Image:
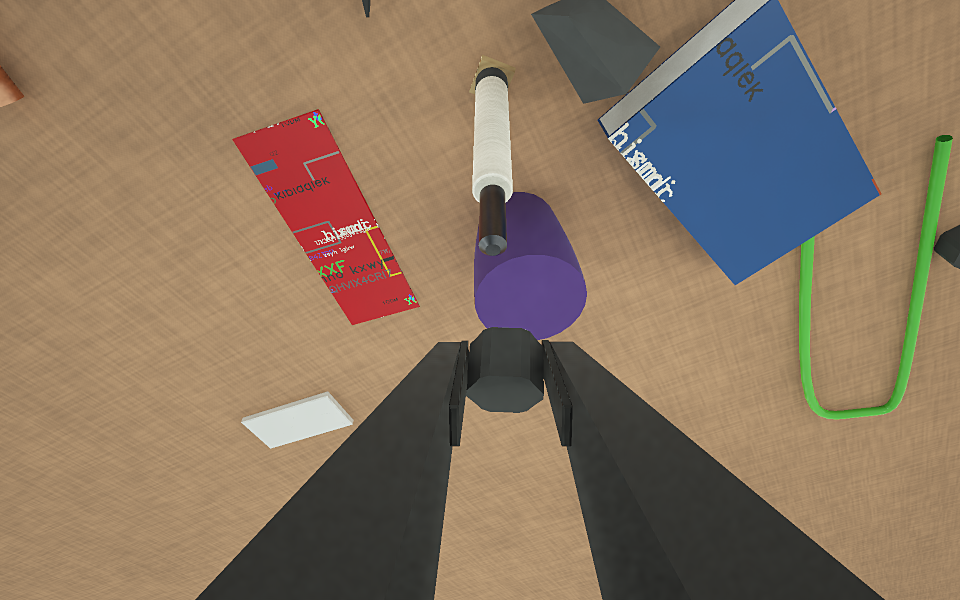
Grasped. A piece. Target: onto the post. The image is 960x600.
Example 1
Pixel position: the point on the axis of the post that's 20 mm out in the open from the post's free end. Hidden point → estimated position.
(493, 307)

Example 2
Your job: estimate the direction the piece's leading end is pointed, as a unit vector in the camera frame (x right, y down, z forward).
[0.06, -0.77, 0.64]

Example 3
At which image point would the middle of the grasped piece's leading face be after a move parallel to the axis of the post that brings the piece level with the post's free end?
(504, 283)

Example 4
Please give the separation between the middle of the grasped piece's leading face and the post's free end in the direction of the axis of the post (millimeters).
22.4 mm

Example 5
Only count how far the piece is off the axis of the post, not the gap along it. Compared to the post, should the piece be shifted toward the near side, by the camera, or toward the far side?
Toward the near side, 12.7 mm.

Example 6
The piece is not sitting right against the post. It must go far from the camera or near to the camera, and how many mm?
Near to the camera, by 12.7 mm.

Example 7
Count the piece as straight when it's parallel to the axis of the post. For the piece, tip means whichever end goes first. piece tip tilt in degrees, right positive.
3

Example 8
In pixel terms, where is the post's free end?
(493, 250)

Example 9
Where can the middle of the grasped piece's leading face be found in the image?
(506, 346)
